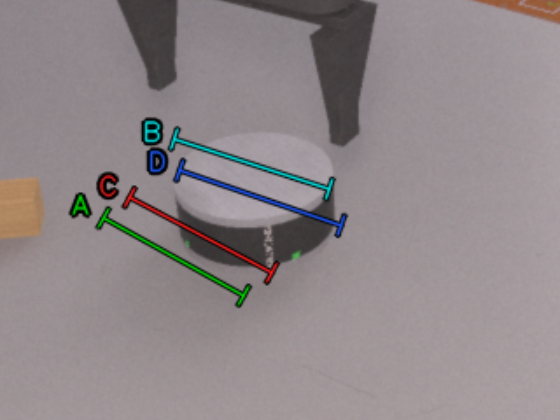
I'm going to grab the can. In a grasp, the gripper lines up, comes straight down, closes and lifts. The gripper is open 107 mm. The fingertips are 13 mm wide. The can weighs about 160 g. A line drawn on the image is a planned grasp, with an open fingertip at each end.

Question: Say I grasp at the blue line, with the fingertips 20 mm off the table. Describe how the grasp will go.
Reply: It's held firmly, and lifts cleanly.
